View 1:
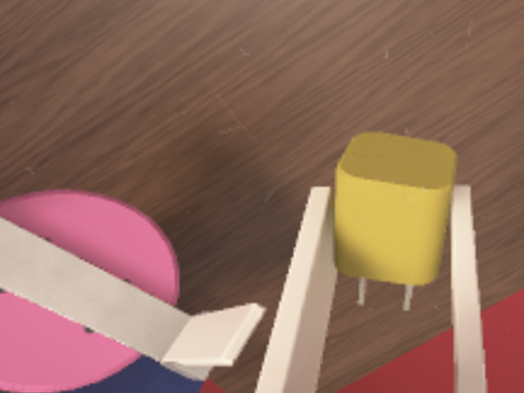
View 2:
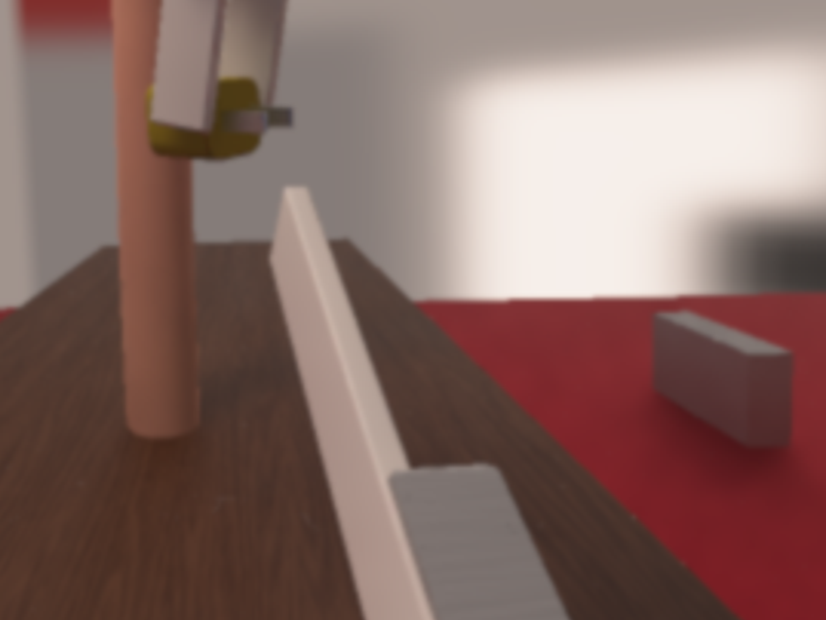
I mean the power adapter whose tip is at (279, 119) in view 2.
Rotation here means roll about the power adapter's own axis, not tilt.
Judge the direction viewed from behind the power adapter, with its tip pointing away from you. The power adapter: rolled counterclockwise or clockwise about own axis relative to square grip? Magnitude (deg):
6 degrees clockwise

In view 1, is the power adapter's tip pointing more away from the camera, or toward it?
away

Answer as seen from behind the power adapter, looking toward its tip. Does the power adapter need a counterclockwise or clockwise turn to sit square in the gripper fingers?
counterclockwise
